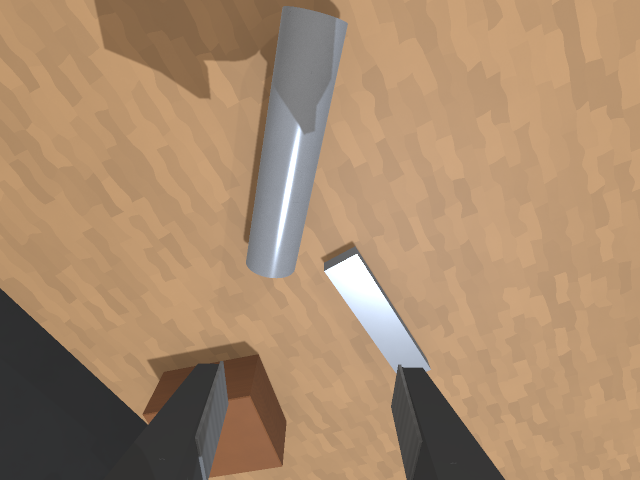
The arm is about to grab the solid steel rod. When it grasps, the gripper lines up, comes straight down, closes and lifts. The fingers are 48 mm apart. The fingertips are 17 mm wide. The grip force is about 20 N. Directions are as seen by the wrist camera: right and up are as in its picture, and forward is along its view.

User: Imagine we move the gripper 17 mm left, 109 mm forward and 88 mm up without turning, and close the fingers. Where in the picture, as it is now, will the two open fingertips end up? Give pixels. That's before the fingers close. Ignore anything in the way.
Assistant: (246, 161) and (326, 163)

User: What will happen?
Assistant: It slips out of the fingers as they lift.

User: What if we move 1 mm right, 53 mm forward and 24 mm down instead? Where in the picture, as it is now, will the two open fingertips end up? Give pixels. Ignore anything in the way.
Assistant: (261, 388) and (370, 390)

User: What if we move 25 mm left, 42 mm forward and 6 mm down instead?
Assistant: (193, 355) and (311, 357)
